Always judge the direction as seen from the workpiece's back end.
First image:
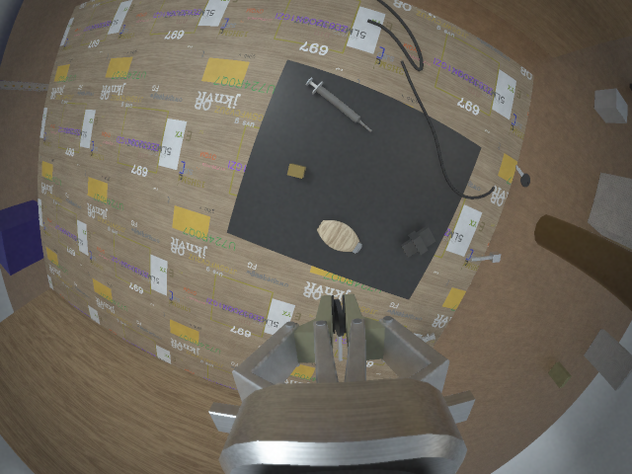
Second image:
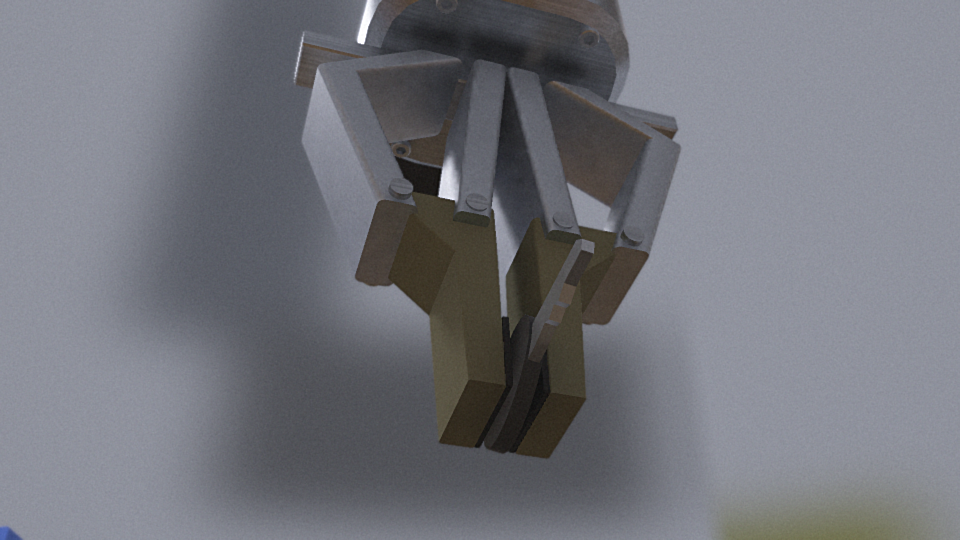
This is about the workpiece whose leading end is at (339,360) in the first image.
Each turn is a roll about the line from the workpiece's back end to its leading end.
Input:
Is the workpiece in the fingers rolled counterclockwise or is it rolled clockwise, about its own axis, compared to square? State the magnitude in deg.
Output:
10° counterclockwise

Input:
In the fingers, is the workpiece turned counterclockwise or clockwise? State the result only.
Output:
Counterclockwise
